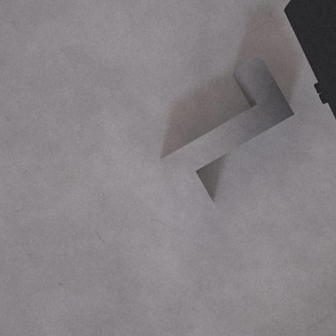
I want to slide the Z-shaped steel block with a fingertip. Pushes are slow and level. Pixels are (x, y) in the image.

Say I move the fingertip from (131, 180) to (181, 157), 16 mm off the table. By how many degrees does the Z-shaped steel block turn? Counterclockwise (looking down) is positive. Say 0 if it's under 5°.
0
